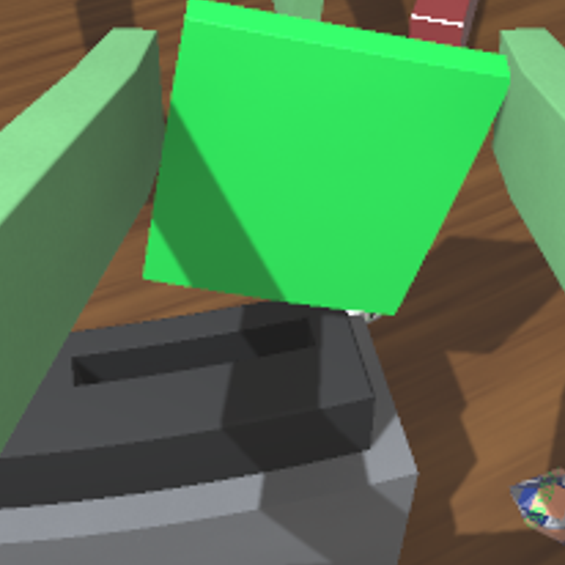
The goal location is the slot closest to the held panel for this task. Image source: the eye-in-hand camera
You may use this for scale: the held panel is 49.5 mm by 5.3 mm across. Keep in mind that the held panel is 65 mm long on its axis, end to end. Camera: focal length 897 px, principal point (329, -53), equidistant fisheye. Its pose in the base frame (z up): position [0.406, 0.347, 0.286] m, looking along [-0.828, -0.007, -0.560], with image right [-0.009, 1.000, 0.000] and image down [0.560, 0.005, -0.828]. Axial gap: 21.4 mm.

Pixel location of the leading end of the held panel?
(270, 289)

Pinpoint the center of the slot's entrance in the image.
(192, 353)

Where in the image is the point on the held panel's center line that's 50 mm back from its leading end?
(330, 109)

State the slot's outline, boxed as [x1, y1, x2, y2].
[71, 317, 315, 385]

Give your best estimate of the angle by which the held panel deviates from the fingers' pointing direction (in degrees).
73°

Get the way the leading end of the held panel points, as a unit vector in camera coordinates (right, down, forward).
[-0.23, 0.82, 0.53]

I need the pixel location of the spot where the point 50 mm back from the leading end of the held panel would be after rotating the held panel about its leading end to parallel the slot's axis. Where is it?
(256, 107)

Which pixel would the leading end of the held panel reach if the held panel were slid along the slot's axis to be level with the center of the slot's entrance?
(275, 344)

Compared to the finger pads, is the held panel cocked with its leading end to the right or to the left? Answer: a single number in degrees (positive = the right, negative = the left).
-13

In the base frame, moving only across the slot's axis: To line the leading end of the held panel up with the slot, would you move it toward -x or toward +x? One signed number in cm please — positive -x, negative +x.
-0.31

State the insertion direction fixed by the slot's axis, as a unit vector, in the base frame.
[0.00, 0.00, -1.00]

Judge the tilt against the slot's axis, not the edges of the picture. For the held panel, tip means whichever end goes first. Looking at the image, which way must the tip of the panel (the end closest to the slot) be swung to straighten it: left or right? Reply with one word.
right

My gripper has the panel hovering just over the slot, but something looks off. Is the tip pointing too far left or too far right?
Too far left.

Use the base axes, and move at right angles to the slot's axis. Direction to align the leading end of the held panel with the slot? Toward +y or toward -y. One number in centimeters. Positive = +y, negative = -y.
-1.75

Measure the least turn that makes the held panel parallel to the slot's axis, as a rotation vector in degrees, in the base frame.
[13, 1, 0]

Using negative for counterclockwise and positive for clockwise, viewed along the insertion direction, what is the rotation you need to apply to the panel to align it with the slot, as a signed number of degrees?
-14°

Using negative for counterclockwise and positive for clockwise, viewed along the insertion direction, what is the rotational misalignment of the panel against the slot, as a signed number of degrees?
+14°

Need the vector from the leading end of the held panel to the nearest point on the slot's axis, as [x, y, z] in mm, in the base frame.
[3.1, -17.5, 0.0]
